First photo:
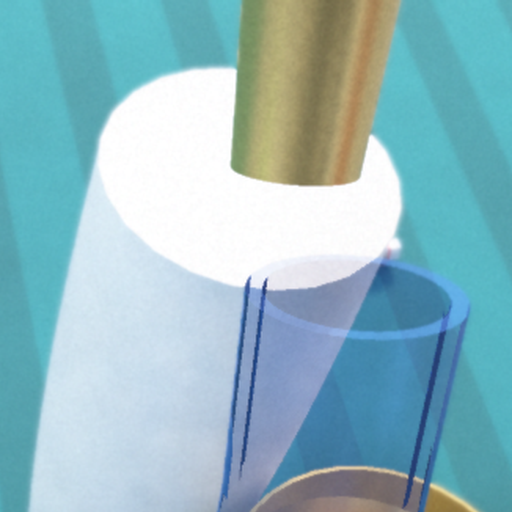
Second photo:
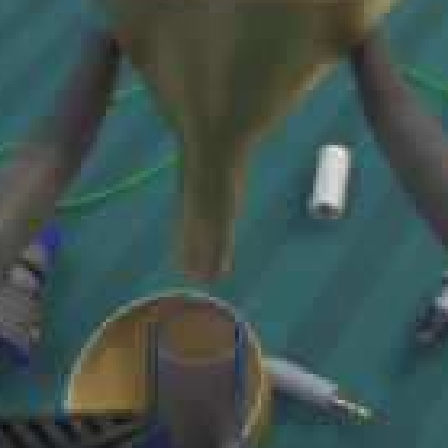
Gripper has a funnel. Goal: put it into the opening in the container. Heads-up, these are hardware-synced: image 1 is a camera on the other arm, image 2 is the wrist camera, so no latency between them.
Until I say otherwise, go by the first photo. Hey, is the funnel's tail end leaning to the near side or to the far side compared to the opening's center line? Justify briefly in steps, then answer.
If it were straight, the funnel would be seen about 73° from end-on
It's seen about 78° from end-on
Its tail end leans 78 - 73 = 5° to the far side, so its tip points to the near side
=> far side

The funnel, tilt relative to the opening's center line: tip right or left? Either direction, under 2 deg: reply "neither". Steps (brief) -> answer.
Tip at (294, 170)
10 mm back along its center line: (315, 30)
If it were straight, that would be at (312, 32)
The difference has a component of 2.1 px right
At about 14.01 px/mm, that's 2.1 / 14.01 = 0.1 mm
Its tail end leans asin(0.1 / 10) = 1° that way, so its tip points left
=> neither

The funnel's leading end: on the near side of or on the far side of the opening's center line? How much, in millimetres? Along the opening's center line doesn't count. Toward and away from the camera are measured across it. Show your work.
The first photo: tip at (294, 170), opening at (355, 293)
The second photo: tip at (199, 265), opening at (197, 330)
Let g be the gap along the axis, d the offset away from the first photo's camera, and s the offset to the right in the first photo
s ≈ -6.0 mm
In the first photo it looks 8.6 mm out along the axis: 0.93 g + 0.37 d + 0.01 s = 8.6
In the second photo it looks 0.0 mm across the axis (right is positive): 0.9 d + 0.43 s = 0.0
Solving: g = 8.2 mm, d = 2.9 mm
=> far side, 2.9 mm
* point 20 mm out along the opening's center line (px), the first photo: (402, 18)
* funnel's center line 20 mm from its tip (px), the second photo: (211, 163)
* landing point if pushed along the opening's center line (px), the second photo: (198, 305)
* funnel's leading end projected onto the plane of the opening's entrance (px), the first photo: (281, 272)
